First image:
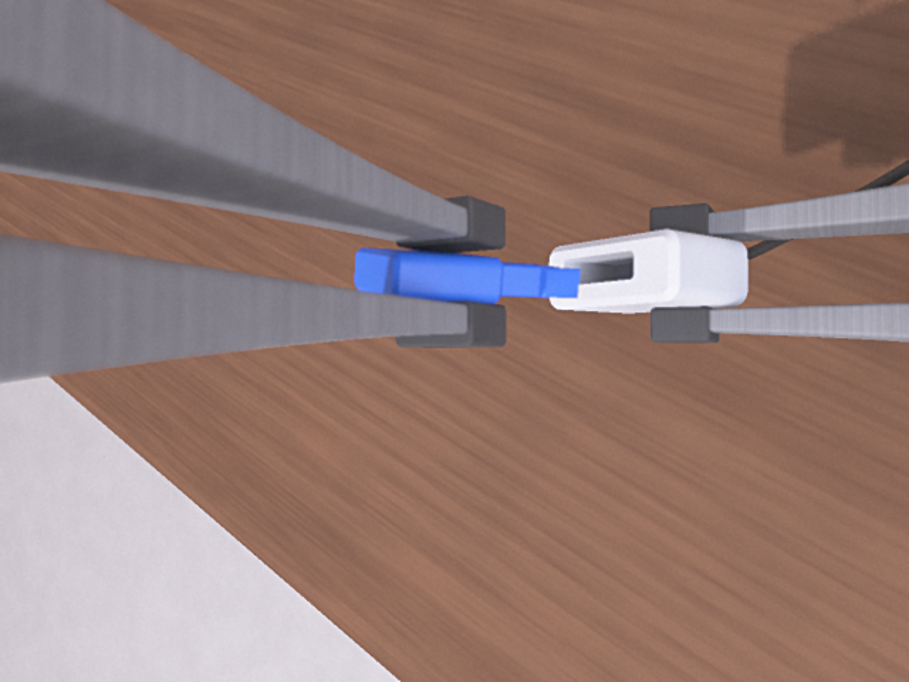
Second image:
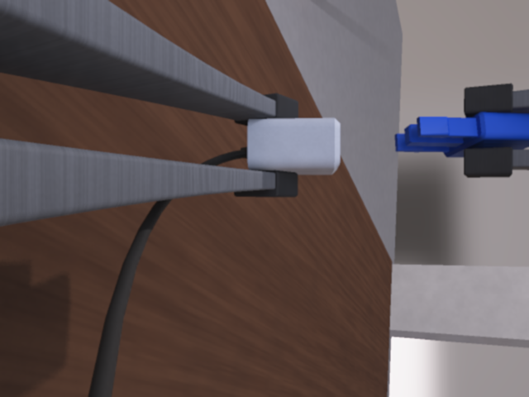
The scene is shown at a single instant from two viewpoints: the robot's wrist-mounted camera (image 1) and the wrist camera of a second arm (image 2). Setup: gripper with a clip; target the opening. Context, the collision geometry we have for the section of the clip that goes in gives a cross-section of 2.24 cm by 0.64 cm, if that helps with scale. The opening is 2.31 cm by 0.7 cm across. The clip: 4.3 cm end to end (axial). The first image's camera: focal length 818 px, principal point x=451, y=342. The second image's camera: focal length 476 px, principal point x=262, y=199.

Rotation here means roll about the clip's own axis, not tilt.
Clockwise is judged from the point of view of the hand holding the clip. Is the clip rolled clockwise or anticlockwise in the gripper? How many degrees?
9.8° clockwise

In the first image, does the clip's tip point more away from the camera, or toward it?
away

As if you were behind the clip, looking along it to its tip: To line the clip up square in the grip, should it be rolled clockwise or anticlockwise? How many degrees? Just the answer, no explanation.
9.8° anticlockwise

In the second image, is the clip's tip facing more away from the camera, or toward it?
toward
